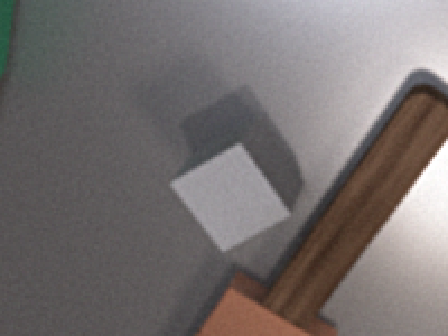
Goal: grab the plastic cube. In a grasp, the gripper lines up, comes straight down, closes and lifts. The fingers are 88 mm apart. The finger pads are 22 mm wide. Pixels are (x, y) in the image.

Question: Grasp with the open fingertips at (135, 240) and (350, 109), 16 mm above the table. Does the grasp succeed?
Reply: Yes.
